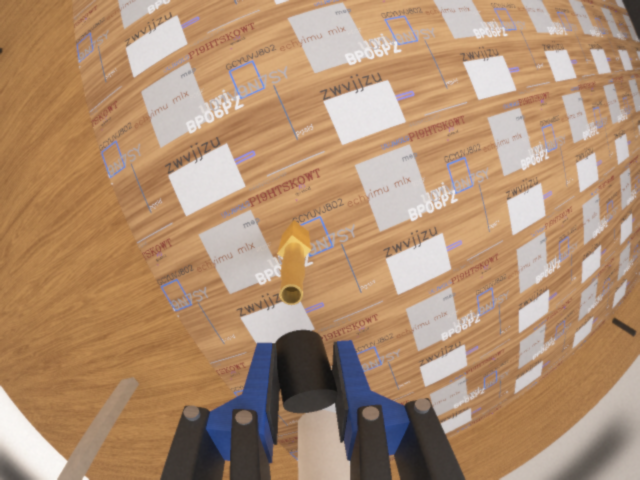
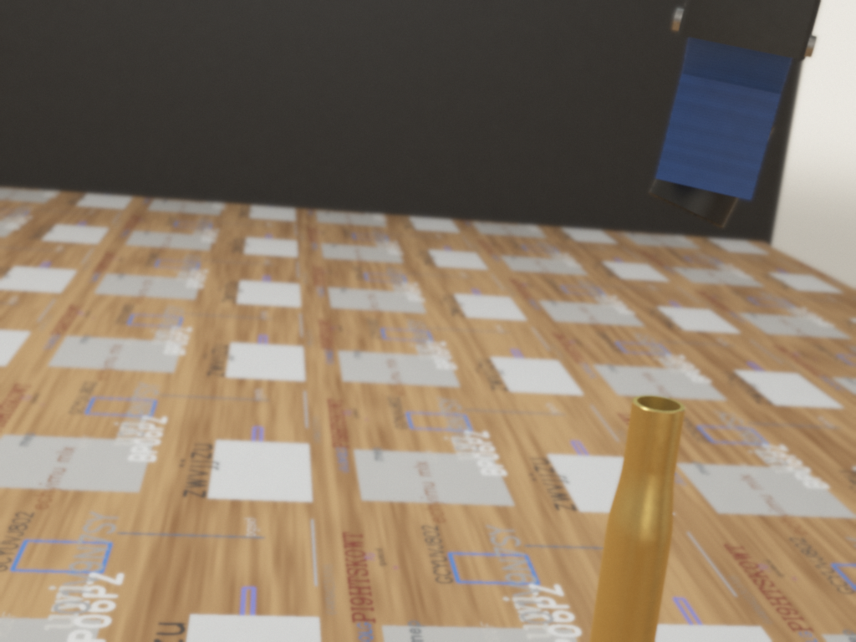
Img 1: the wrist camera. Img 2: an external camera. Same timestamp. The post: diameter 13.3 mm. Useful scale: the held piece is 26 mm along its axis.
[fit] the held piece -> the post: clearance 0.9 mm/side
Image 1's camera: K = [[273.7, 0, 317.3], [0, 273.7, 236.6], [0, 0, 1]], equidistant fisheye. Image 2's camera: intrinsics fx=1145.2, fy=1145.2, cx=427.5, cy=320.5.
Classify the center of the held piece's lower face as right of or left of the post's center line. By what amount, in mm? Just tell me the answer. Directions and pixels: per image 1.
4.0 mm right
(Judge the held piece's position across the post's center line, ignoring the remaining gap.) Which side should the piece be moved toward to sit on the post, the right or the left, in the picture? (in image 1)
left
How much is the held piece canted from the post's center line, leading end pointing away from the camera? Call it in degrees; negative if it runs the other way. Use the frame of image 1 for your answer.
-17
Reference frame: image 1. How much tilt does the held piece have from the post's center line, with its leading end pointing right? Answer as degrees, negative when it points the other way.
-10
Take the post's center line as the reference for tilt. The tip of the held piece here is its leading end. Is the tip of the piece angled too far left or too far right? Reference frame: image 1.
Too far left
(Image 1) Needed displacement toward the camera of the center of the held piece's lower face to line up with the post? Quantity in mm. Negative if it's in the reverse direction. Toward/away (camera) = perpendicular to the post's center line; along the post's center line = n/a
-1.1
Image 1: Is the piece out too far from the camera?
No
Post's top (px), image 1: x=291, y=295
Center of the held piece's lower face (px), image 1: x=298, y=344
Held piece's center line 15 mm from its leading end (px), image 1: x=305, y=375
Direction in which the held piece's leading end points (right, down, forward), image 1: [-0.22, -0.52, 0.83]
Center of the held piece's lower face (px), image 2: x=685, y=210
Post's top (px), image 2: x=658, y=403
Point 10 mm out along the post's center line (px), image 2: x=664, y=365
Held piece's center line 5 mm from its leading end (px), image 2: x=694, y=191
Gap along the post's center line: 48.2 mm
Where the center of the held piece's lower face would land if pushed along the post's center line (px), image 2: x=656, y=398
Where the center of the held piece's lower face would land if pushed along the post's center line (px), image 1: x=298, y=293
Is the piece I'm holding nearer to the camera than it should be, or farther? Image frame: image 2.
It's farther than it should be.
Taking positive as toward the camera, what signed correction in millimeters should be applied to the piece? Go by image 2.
+4.1 mm
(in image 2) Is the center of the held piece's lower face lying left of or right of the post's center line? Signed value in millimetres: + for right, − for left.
-0.7
